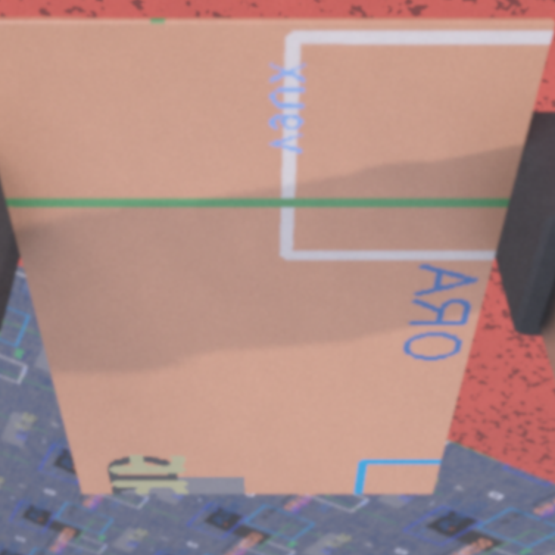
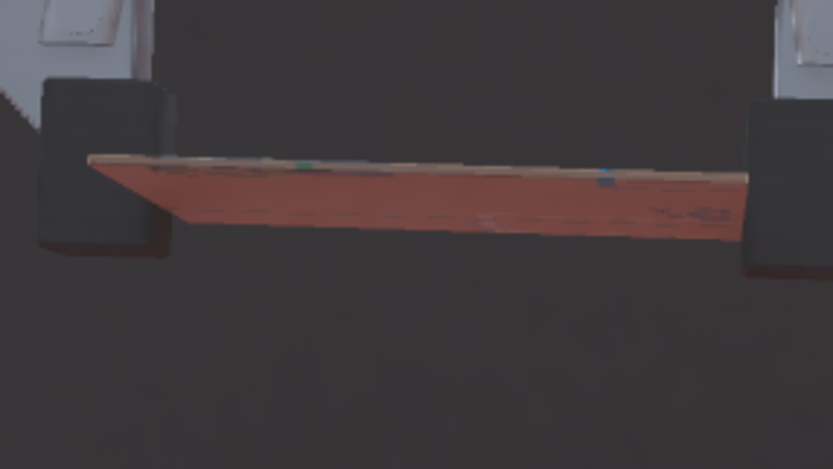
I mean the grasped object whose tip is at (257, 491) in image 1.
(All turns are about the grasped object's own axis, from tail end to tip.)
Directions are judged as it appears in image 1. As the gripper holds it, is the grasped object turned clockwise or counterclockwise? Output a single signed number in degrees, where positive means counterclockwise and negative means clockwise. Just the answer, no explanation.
0
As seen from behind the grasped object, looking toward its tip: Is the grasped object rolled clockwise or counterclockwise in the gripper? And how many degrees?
0 degrees
